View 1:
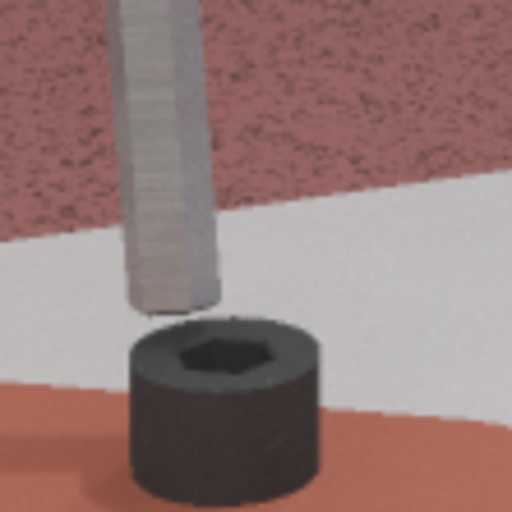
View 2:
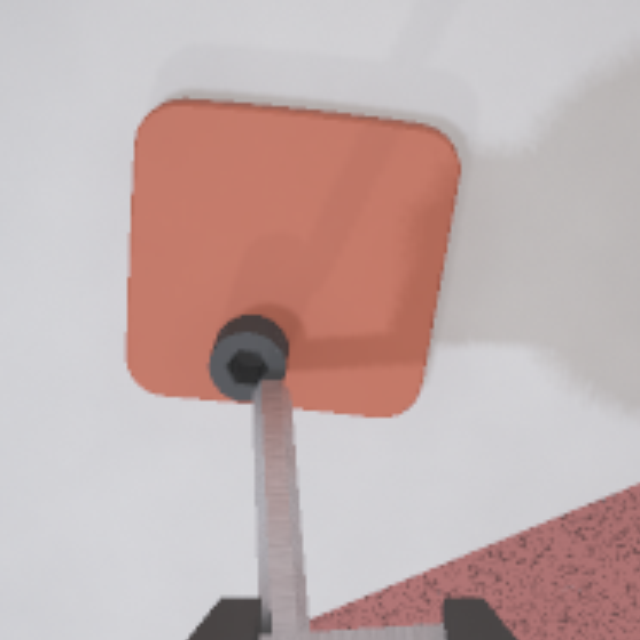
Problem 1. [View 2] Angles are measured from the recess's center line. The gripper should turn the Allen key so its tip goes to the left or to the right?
So the tip goes to the right.
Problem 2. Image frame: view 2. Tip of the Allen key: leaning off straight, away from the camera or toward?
Toward
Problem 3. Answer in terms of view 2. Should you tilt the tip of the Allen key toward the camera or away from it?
away
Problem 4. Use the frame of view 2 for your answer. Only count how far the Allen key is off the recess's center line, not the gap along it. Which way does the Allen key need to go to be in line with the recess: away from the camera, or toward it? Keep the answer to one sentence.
It needs to go toward the camera.
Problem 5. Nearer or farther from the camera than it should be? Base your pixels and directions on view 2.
farther
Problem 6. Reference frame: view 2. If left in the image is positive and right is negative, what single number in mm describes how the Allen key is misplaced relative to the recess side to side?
-6.2 mm
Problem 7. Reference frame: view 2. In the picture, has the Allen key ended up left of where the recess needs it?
No
